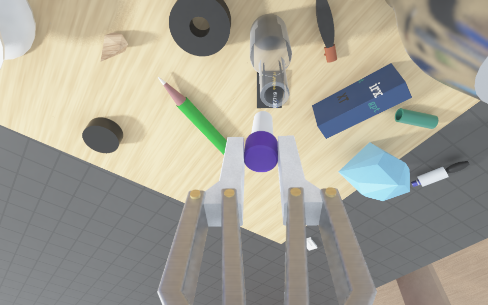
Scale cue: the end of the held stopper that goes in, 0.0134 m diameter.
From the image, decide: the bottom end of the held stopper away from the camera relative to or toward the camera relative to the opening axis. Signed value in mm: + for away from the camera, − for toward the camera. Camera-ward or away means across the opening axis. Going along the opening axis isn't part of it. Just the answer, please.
10.8

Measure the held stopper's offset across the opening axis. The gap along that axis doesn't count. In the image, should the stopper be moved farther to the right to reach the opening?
Yes

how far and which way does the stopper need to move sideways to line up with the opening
8.5 mm right

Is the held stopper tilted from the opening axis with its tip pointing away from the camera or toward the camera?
away

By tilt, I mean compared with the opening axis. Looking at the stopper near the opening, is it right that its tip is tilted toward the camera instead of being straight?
No

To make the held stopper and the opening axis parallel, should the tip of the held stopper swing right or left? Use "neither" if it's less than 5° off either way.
neither

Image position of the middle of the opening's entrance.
(274, 95)

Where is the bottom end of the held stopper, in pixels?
(263, 119)

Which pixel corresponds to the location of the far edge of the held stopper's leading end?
(263, 127)

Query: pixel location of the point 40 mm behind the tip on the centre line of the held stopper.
(260, 157)

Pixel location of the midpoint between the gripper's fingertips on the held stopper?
(260, 147)

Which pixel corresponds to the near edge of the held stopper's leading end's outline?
(262, 111)

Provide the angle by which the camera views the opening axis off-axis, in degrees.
31°

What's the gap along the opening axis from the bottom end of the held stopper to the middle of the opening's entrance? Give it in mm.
10.3 mm

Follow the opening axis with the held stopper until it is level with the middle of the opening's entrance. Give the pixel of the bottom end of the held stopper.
(262, 110)

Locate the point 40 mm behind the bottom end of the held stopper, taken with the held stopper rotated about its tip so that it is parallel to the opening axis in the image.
(264, 161)

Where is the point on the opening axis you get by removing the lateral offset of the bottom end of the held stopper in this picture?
(275, 103)

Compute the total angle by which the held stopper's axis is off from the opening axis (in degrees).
5°
